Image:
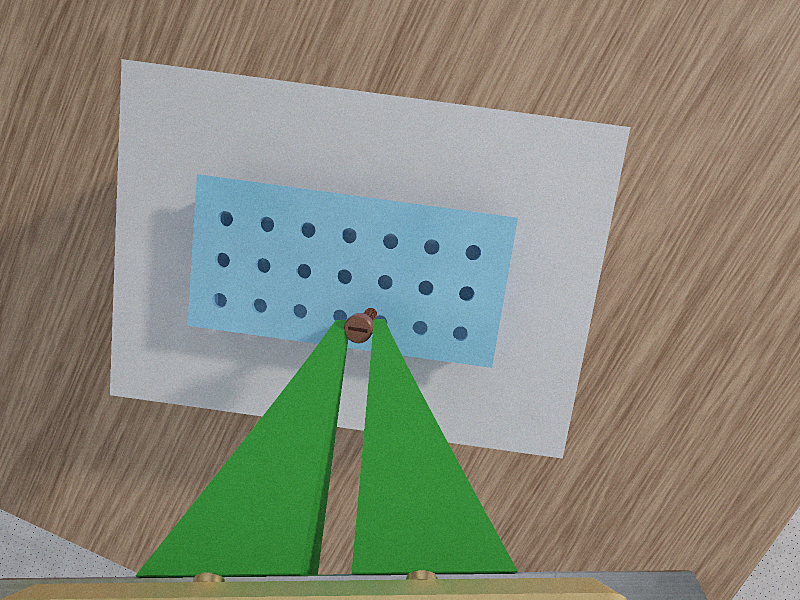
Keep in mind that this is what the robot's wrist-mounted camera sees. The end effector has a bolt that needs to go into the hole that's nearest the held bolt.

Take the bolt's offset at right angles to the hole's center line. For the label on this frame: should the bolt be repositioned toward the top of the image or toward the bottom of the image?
Bottom
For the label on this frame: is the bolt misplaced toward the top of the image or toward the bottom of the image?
Top
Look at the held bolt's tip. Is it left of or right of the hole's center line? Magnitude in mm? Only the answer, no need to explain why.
Left, 3 mm
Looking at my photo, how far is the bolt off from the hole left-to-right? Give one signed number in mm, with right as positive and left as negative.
-3 mm
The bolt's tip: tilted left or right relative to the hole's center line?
Right
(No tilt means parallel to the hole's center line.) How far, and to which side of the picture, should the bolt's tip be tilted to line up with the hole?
4° to the left
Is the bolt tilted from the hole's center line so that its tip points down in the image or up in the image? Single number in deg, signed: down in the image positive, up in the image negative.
-1
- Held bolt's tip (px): [370, 313]
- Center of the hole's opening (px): [379, 322]
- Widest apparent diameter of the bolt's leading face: 12 px
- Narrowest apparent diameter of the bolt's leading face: 12 px
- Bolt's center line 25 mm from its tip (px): [358, 328]
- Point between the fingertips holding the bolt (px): [361, 327]
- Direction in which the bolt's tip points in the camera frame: [0.10, -0.16, 0.98]
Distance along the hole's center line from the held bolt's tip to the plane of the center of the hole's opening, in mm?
Unclear when looking along the axis: probably 1 to 19 mm. A side view would settle it.
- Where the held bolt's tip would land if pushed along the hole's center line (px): [372, 311]
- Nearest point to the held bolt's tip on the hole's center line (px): [378, 325]
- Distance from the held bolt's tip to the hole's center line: 5 mm
